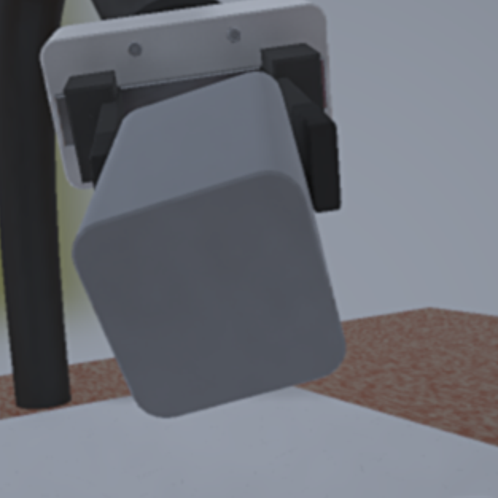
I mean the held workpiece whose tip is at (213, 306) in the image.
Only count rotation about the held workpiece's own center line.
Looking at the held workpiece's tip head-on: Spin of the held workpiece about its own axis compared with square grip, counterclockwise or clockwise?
Counterclockwise

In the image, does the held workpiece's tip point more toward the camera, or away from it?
Toward

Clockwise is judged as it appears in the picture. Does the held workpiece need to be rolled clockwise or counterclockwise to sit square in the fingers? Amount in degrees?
11.0° clockwise
